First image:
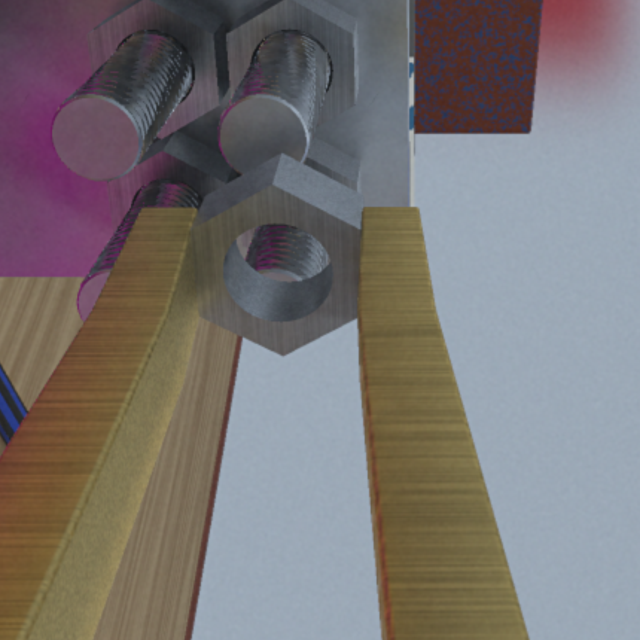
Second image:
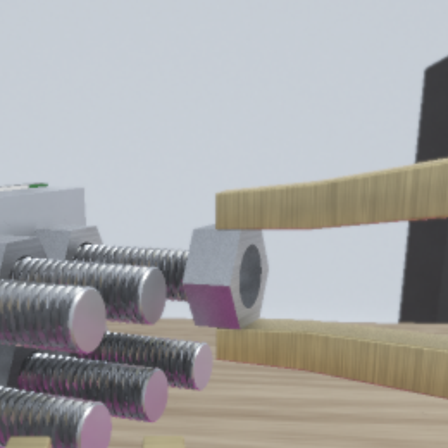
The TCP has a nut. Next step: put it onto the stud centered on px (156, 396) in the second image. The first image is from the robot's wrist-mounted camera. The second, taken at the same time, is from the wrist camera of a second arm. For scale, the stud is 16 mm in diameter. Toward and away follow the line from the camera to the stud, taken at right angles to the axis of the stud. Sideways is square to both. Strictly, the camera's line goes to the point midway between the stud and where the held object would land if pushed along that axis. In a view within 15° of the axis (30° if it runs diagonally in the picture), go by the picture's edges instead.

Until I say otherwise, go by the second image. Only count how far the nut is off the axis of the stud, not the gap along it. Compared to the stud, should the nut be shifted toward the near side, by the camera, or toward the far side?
Toward the near side, 5 mm.

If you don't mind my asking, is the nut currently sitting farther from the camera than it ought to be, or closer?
farther

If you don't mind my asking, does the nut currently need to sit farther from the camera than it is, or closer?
closer

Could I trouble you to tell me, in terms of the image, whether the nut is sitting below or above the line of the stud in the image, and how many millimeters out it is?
Above, 35 mm
